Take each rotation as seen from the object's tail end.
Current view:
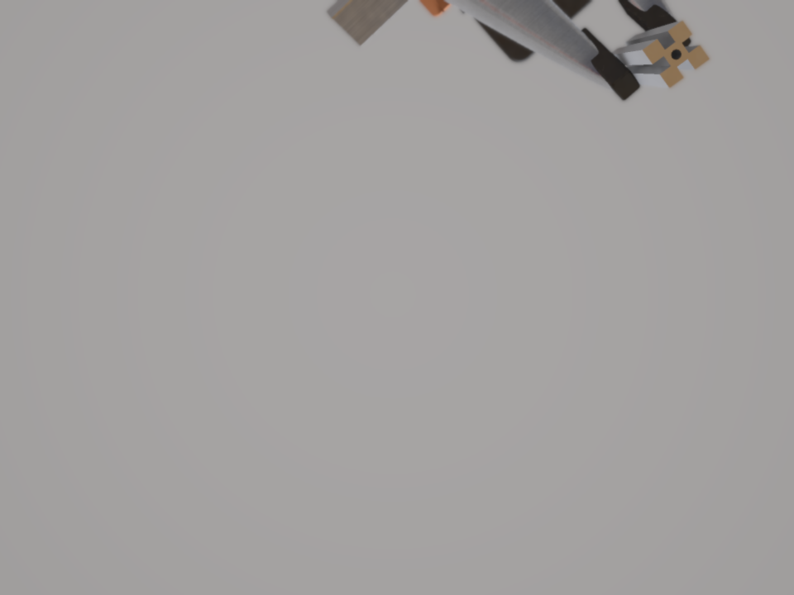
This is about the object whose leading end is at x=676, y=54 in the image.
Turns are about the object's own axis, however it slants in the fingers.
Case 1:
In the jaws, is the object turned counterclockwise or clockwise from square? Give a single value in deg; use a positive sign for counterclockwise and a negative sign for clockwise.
4.9
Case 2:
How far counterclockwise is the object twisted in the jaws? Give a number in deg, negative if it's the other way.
4.9
